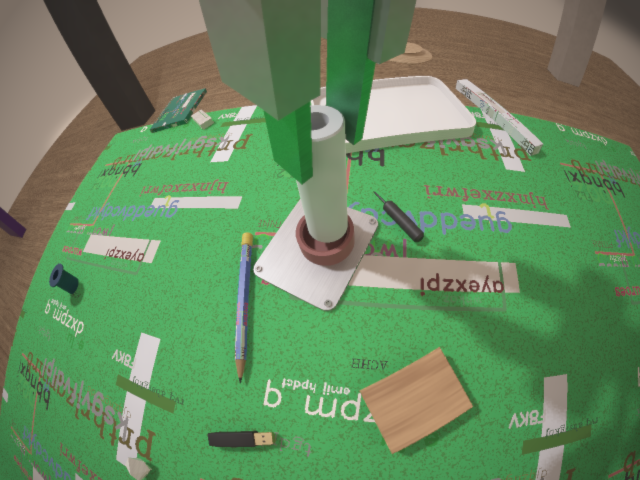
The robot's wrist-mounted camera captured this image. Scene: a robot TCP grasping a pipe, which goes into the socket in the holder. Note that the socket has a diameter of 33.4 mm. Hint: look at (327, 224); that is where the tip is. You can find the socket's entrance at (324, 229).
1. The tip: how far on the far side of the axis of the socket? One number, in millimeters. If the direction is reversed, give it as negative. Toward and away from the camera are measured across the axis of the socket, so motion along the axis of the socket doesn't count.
2.1
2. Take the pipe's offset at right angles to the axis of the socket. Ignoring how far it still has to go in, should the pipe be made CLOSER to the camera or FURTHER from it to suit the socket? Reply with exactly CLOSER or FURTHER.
CLOSER
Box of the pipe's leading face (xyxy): [308, 208, 347, 242]
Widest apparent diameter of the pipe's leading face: 40 px
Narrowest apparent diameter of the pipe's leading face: 33 px
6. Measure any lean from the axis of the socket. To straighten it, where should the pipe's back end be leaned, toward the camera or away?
It should be leaned away from the camera.
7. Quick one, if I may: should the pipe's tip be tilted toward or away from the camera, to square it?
Toward
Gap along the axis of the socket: 2.0 mm
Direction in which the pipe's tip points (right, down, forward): [0.09, 0.48, 0.87]
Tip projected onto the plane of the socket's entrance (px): (327, 226)
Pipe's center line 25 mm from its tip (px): (324, 204)
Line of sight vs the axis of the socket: 34°
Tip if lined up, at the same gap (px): (324, 228)
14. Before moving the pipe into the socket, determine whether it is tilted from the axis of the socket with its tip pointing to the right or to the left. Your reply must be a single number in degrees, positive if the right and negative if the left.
-2
